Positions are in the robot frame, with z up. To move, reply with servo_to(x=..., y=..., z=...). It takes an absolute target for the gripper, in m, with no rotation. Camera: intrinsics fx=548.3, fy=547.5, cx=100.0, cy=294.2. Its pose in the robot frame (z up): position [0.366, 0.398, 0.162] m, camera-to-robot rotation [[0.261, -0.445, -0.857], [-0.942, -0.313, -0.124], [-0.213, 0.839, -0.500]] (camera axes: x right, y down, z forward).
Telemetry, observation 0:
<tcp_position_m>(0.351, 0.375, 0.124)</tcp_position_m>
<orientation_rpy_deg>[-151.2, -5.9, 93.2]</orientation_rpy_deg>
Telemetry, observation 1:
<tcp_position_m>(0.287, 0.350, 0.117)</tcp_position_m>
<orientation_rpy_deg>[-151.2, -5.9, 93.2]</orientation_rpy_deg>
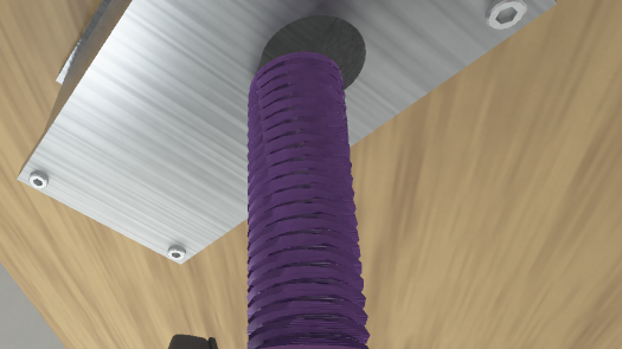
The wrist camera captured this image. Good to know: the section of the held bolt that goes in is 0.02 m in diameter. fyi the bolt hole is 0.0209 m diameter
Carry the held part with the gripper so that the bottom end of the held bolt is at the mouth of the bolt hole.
servo_to(x=0.293, y=0.350, z=0.116)

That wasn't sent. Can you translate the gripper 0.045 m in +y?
servo_to(x=0.287, y=0.395, z=0.117)
